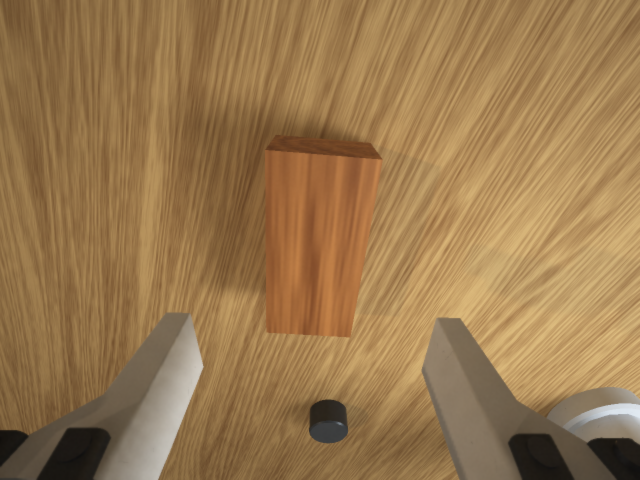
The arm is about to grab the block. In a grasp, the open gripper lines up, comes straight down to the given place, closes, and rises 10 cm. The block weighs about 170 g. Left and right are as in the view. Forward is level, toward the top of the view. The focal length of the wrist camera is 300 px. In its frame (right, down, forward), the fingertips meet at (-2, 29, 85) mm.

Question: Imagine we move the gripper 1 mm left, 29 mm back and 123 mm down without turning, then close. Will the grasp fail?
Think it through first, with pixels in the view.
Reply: Open fingertips: (268, 231) and (363, 233)
Their height above the table: 7 mm
Way in: clear.
The fingers overlap it by 34 mm from their tips.
Width at the pads: 59 mm
Once gripped, the pads press on it head-on.
Weight: about 170 g
Center of mass: (315, 242), 1 mm horizontally from the middle of where it's gripped
The pads can hold that.
Answer: No.

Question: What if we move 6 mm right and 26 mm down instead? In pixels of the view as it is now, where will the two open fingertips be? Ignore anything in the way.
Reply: (238, 285) and (421, 289)

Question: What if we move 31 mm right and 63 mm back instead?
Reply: (312, 458) and (481, 460)

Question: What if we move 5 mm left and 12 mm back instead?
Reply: (189, 369) and (406, 372)

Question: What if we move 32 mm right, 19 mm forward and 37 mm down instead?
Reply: (312, 224) and (492, 228)
